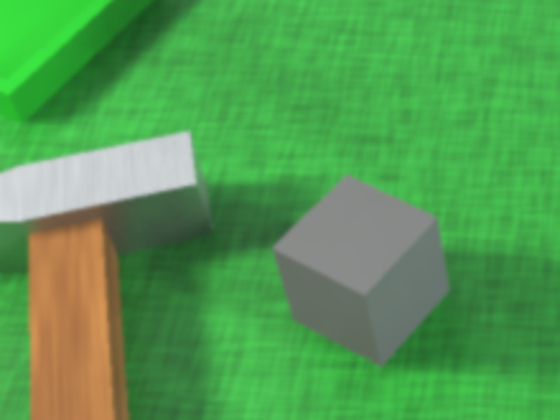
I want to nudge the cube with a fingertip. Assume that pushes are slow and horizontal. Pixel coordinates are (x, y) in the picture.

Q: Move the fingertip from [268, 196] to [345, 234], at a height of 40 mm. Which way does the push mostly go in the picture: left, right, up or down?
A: right

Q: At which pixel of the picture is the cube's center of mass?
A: [364, 269]

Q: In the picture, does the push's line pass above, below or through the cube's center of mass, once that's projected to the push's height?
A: Through it

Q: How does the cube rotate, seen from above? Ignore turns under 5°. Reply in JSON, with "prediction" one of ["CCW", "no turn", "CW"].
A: {"prediction": "no turn"}
